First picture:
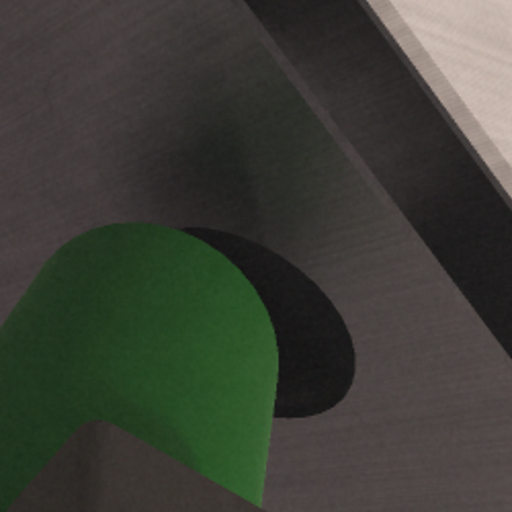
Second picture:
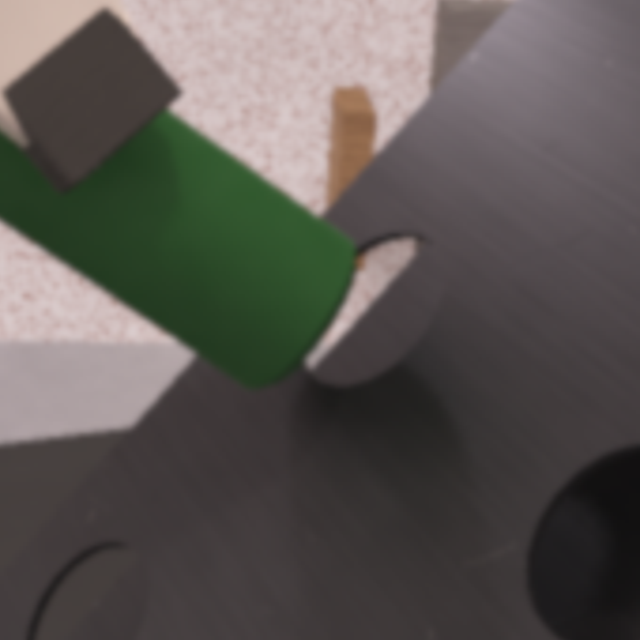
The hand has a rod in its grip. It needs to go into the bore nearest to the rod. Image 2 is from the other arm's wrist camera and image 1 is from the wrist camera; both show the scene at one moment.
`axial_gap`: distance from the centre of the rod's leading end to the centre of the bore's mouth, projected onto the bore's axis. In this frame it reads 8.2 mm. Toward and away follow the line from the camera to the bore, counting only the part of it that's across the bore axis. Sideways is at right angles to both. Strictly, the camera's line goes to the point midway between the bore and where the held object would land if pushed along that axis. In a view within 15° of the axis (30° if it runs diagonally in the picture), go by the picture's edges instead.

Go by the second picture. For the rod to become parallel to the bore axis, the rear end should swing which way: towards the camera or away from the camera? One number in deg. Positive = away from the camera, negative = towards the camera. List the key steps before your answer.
If it were straight, the rod would be seen about 53° from end-on
It's seen about 74° from end-on
Its rear end leans 74 - 53 = 21° away from the camera, so its tip points towards the camera
Final answer: -21

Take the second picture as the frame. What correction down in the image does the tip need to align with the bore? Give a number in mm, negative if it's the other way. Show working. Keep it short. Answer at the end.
Tip at [308, 321], bore at [369, 307]
Gap along the axis ≈ 8.2 mm
Pushed straight in, it lands at [342, 349]
Its miss has a component of 49.9 px down in the image
Scale that way ≈ 6.7 px/mm
Offset = 49.9 / 6.7 = 7.4 mm
Final answer: -7.4

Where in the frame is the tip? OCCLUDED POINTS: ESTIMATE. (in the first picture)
[151, 335]

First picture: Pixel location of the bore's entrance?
[234, 325]

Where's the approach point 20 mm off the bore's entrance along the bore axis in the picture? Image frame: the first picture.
[157, 494]

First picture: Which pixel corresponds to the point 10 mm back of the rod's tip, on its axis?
[127, 398]

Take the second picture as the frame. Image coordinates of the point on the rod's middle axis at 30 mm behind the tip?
[140, 203]

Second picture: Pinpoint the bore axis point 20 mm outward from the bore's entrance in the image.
[287, 233]

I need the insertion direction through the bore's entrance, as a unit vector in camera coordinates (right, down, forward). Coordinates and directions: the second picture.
[0.65, 0.49, 0.58]

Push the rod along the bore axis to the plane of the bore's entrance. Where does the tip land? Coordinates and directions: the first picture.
[183, 277]

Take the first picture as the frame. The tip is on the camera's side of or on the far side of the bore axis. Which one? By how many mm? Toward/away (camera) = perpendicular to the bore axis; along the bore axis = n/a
Camera's side, 2.4 mm

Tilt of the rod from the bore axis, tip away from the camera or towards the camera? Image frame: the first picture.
Away

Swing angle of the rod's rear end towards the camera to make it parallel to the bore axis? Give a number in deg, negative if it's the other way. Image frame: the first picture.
-21
